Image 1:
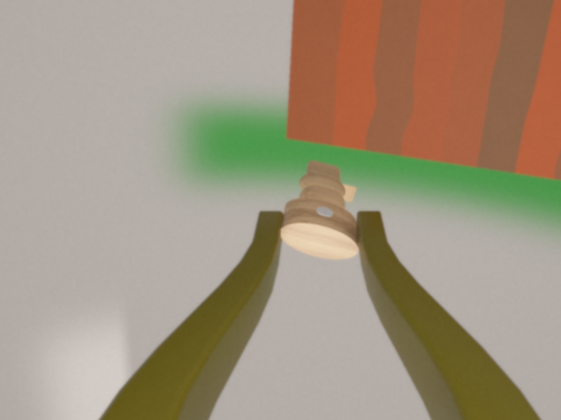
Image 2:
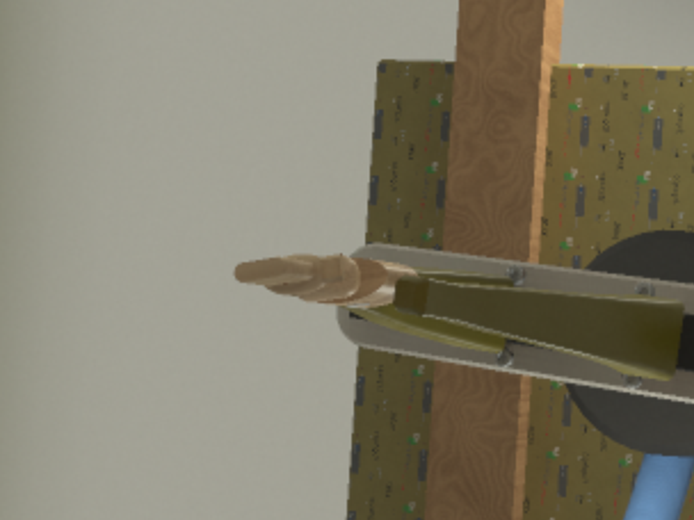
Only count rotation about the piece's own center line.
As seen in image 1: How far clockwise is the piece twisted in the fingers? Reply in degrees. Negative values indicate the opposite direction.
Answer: 16
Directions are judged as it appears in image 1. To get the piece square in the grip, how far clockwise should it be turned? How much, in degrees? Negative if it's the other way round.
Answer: -16
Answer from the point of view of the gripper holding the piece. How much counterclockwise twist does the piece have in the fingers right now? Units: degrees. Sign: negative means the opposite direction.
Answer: -16
